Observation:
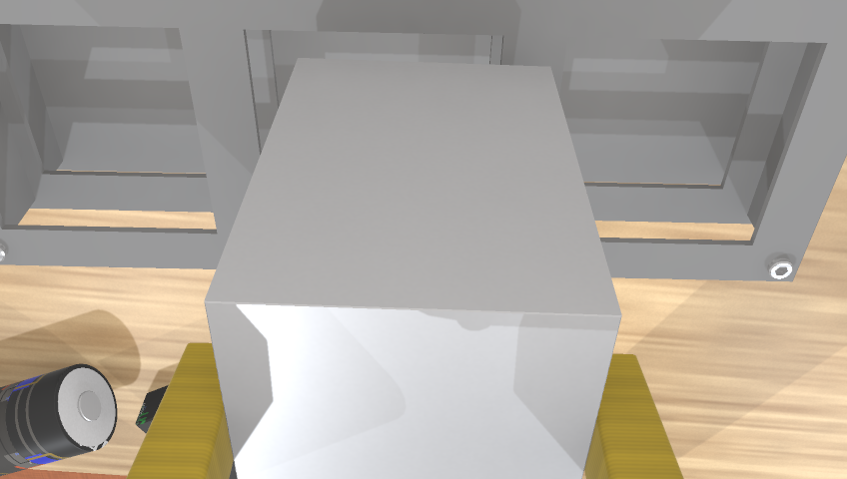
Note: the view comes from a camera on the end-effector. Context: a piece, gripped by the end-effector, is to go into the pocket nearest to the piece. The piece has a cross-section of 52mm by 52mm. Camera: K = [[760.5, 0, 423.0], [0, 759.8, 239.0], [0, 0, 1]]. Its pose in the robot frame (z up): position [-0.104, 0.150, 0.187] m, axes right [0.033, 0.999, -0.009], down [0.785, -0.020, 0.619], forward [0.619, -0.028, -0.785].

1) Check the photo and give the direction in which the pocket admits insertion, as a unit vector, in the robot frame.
[0.00, 0.00, -1.00]
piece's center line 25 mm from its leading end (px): (418, 235)
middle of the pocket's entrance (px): (376, 144)

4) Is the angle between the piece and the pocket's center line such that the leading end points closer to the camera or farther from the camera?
farther

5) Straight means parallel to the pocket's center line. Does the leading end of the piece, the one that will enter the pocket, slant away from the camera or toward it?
away

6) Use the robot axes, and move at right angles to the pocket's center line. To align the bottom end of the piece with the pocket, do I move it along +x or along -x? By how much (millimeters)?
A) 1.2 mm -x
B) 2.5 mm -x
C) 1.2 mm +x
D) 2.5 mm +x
B

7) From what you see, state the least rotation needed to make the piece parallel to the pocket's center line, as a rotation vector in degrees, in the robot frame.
[0, 2, 0]
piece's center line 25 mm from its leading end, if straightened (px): (419, 238)
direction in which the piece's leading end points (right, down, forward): [0.02, -0.59, 0.81]
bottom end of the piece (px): (420, 170)

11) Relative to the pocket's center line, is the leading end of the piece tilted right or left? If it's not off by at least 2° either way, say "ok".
ok

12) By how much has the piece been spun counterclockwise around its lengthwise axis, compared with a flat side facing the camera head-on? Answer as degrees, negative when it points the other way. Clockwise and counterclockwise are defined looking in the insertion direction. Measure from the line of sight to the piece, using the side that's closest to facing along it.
0.5
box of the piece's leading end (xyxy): [298, 57, 550, 265]

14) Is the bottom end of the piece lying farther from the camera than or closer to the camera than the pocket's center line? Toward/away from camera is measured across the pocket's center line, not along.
farther

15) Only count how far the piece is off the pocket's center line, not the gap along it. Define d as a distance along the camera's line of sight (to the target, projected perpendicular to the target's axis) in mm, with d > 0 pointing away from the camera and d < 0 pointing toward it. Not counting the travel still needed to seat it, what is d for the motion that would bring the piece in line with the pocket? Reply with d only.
-1.3
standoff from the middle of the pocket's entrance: 7.5 mm
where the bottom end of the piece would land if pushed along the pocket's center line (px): (421, 152)
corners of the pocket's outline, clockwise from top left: (243, 29), (503, 35), (485, 239), (270, 235)
